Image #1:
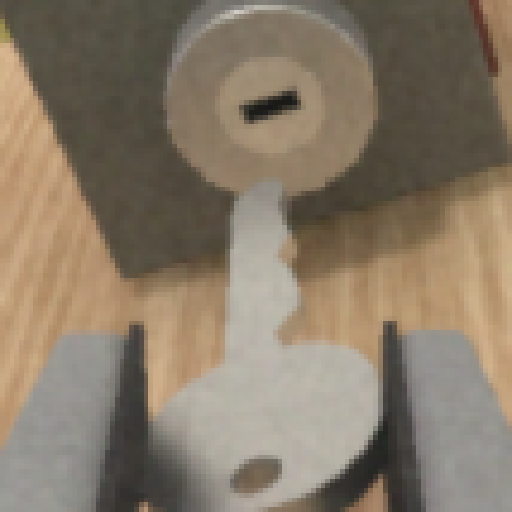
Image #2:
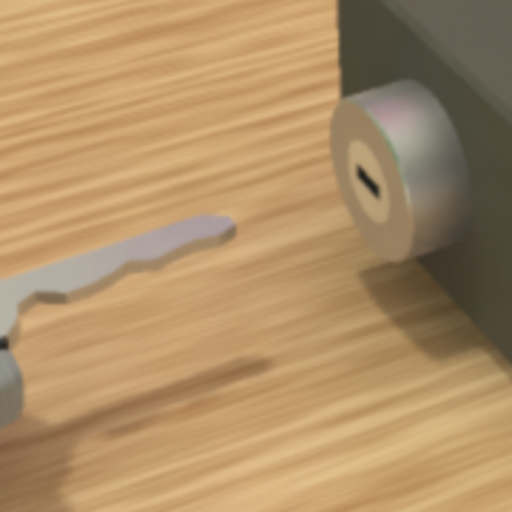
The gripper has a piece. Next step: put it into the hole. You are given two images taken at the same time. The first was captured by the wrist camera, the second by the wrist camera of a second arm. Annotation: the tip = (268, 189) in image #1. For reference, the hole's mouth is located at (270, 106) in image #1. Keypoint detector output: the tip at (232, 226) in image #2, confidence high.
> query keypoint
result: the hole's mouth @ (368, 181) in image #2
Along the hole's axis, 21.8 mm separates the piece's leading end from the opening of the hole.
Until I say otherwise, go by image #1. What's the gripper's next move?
It's lined up and straight, so guide it straight in.
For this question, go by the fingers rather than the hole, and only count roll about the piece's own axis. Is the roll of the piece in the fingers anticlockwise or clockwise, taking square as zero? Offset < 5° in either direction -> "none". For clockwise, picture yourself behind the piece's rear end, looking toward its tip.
Anticlockwise
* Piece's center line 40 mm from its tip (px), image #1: (264, 423)
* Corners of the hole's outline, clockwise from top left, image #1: (238, 105), (295, 87), (303, 107), (246, 125)
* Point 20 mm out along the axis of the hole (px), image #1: (269, 181)
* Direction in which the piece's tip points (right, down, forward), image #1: [-0.01, -0.44, 0.90]
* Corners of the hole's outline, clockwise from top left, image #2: (356, 161), (380, 187), (380, 202), (357, 176)
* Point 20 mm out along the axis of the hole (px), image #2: (244, 222)
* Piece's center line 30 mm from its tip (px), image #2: (30, 294)
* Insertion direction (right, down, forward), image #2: [0.84, -0.34, 0.42]
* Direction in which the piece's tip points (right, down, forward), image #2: [0.84, -0.34, 0.42]
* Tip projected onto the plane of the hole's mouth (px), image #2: (368, 181)
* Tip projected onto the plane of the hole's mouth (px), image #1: (269, 106)
